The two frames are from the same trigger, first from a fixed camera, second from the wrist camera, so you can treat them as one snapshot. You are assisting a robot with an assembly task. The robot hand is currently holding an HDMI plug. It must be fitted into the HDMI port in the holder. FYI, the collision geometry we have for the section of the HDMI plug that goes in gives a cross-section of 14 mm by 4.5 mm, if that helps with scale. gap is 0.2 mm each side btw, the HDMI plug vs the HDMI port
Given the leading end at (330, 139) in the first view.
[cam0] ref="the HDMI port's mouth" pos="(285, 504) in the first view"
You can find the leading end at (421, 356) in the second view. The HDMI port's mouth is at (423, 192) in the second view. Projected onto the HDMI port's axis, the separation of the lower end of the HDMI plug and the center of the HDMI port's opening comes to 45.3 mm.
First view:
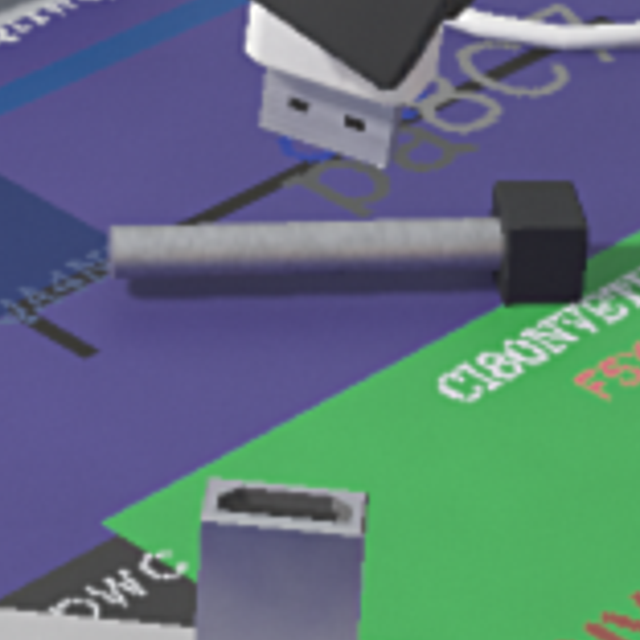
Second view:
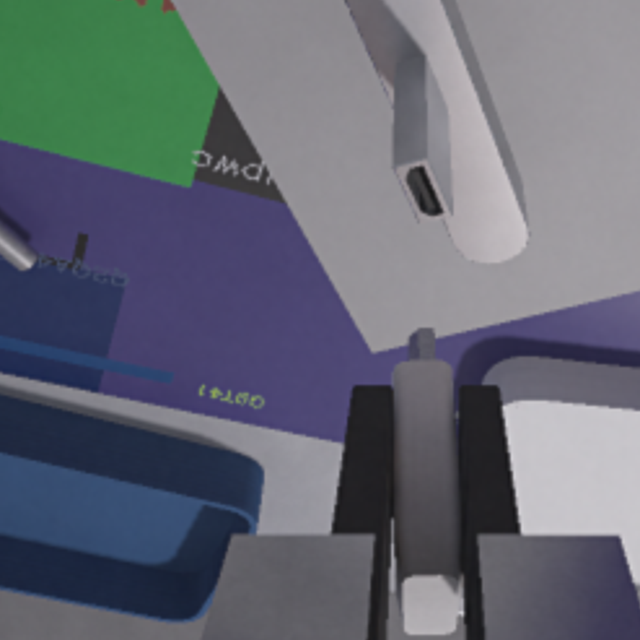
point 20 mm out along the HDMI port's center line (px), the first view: (294, 346)
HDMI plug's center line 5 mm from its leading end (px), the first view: (336, 98)
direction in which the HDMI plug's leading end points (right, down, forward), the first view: [-0.07, 0.85, 0.52]
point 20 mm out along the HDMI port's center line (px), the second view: (424, 260)
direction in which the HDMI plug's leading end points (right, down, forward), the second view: [-0.03, -0.55, 0.83]
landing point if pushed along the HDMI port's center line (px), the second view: (419, 184)
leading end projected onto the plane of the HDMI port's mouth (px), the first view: (307, 506)

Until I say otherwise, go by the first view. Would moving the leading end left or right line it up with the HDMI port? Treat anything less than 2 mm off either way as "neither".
left

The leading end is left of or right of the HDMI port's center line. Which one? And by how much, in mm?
2.4 mm right

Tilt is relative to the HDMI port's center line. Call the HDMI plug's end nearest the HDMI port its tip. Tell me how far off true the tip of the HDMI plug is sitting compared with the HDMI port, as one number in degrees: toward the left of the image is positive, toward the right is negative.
3°

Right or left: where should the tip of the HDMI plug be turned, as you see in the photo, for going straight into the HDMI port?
right

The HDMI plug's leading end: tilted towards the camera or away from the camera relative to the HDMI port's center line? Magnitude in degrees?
3° away

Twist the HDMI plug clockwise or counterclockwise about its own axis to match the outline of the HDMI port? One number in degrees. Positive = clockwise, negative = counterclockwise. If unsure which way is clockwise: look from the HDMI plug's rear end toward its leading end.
-19
